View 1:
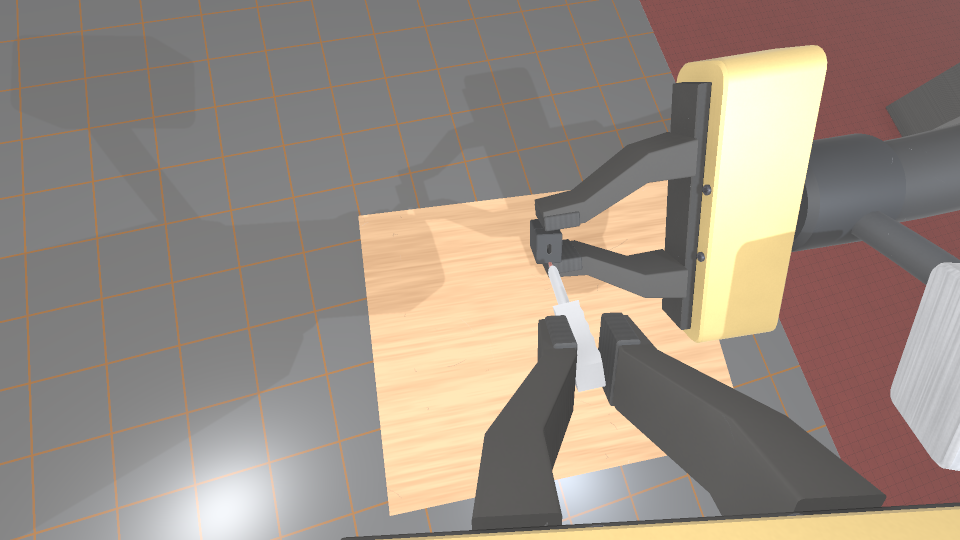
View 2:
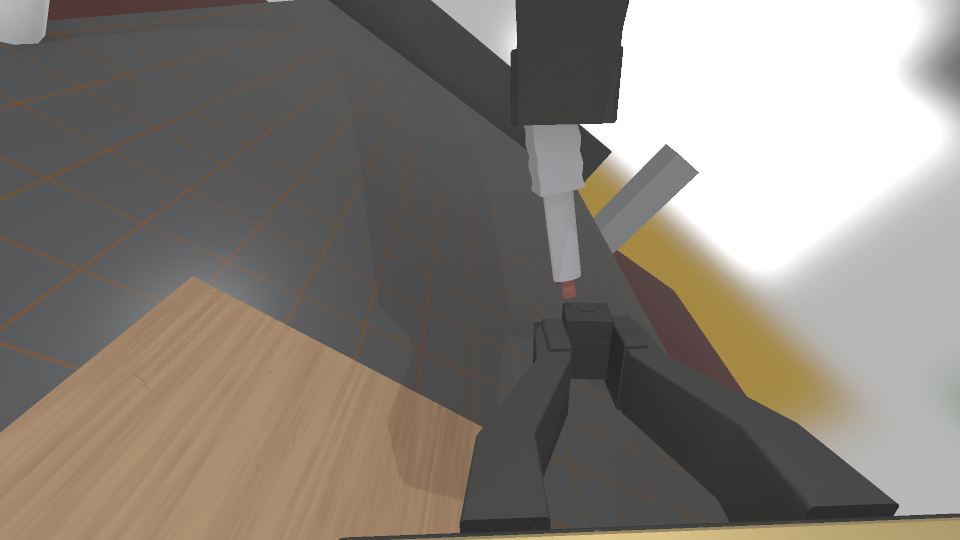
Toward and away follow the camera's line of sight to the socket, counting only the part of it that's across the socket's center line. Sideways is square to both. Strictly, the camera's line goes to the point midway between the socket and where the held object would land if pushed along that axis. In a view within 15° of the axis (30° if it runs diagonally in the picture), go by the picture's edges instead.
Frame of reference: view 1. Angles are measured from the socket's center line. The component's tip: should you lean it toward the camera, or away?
away
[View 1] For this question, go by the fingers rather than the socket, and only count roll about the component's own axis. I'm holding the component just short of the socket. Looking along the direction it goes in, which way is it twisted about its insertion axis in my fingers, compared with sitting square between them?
Counterclockwise
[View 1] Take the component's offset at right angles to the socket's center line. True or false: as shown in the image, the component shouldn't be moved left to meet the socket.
True
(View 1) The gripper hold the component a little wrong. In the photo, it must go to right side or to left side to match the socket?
Right side
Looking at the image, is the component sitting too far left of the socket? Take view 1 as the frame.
Yes
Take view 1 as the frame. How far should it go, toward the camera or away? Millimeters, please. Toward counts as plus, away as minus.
+5.6 mm
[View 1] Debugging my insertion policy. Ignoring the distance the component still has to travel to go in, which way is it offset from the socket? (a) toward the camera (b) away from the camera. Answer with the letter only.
b
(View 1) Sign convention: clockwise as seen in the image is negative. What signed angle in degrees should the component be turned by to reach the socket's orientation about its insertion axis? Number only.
-13.5
